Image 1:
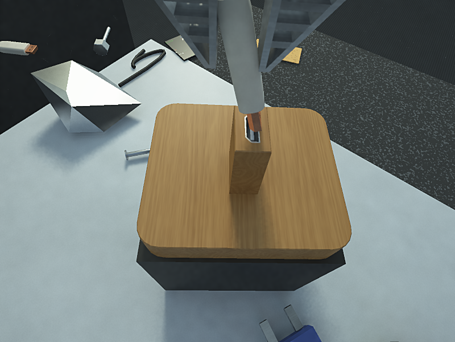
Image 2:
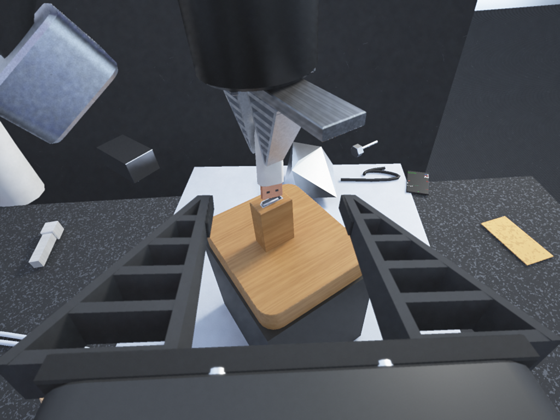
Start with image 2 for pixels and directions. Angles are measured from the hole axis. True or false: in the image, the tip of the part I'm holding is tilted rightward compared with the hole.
False

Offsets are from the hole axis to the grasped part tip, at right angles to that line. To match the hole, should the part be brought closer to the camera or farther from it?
Farther

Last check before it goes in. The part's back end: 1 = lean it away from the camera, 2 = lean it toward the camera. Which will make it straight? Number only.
2

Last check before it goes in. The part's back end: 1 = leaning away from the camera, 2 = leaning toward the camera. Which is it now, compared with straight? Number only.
1
